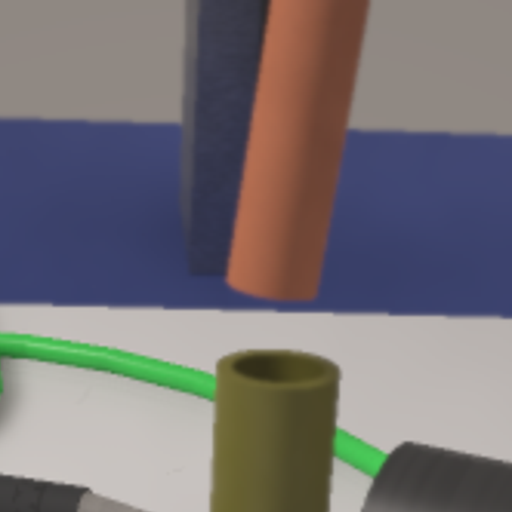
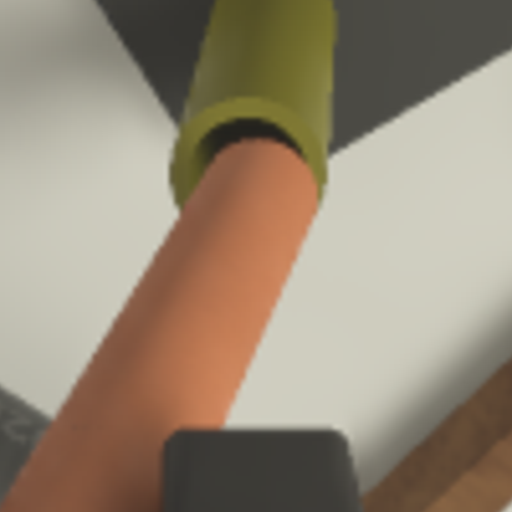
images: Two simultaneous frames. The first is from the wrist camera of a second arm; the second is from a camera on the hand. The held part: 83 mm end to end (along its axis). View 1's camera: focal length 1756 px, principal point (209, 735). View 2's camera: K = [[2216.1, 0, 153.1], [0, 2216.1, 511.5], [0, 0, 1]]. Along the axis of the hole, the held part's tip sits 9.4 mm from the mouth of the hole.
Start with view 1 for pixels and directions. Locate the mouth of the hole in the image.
(278, 368)

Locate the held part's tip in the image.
(271, 287)

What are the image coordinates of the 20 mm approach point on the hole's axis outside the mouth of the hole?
(289, 187)

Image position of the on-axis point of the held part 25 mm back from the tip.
(312, 48)

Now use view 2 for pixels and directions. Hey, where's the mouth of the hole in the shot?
(247, 175)

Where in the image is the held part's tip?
(259, 196)

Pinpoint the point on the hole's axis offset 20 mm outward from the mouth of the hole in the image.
(235, 244)

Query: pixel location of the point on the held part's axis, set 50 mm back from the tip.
(139, 426)

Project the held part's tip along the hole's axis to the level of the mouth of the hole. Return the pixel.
(264, 166)

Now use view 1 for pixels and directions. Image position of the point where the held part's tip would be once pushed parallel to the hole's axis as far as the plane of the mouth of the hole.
(266, 370)

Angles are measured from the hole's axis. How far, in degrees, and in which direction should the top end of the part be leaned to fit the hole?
6° to the left

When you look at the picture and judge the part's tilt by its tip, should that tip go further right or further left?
The tip should go further right.

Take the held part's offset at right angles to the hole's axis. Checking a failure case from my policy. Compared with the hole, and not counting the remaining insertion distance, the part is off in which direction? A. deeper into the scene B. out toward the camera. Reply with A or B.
B

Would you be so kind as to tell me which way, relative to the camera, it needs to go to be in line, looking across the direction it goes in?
Away from the camera

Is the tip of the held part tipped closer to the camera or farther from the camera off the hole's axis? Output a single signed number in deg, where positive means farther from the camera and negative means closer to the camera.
-2

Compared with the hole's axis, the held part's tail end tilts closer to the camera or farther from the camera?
farther

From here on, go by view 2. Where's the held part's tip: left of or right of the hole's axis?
right
